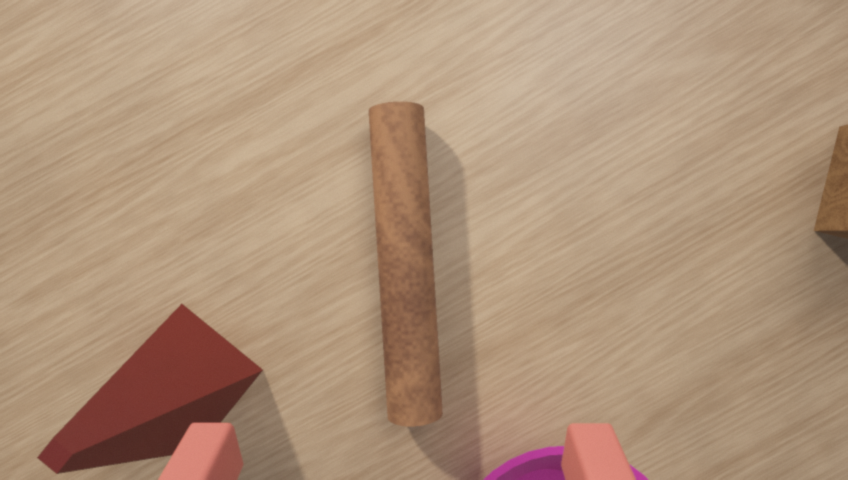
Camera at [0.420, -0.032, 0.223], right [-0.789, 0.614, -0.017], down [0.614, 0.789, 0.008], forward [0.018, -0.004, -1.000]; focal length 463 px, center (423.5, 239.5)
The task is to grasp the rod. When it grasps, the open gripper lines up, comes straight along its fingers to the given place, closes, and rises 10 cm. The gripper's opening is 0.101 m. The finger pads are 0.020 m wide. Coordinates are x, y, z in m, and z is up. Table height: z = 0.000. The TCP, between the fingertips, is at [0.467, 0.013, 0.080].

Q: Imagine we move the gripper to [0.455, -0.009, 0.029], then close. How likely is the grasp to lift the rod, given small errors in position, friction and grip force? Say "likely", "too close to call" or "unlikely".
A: unlikely
